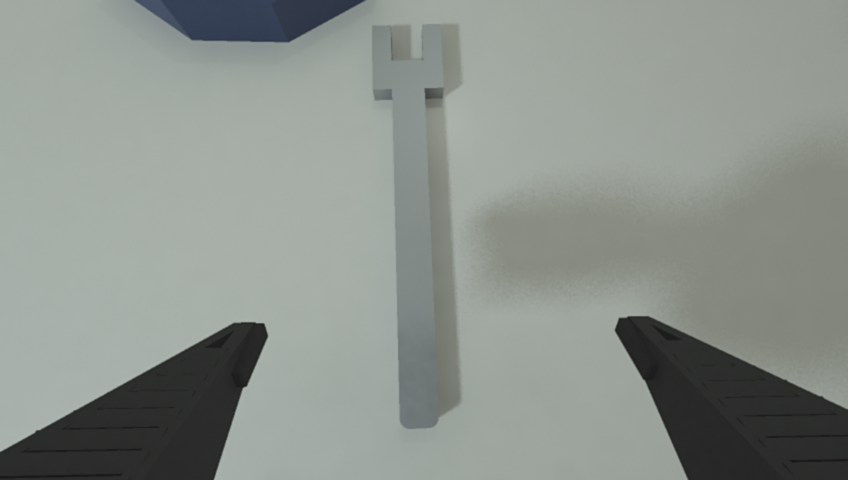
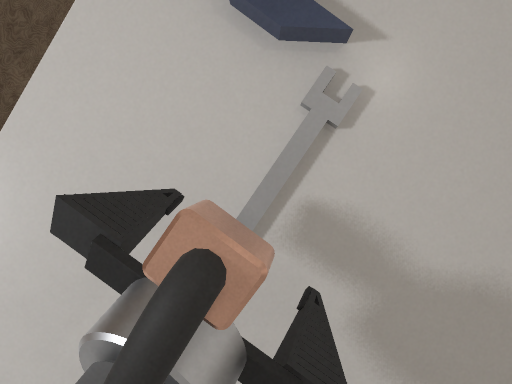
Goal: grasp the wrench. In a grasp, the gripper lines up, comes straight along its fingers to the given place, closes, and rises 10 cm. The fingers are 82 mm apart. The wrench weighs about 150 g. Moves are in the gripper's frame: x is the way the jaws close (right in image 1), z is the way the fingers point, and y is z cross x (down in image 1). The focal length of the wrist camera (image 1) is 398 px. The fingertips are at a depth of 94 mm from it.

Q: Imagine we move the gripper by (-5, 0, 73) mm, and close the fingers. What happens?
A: It's held firmly, and lifts cleanly.

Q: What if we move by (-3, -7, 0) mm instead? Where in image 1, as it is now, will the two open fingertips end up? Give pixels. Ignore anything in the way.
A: (249, 307) and (611, 301)

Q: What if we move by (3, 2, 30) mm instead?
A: (308, 261) and (580, 257)

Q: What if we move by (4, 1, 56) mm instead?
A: (328, 216) and (558, 213)

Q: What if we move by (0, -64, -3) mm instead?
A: (162, 14) and (738, 10)

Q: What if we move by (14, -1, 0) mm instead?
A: (325, 325) and (673, 320)

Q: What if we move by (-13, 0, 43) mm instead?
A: (270, 234) and (521, 230)
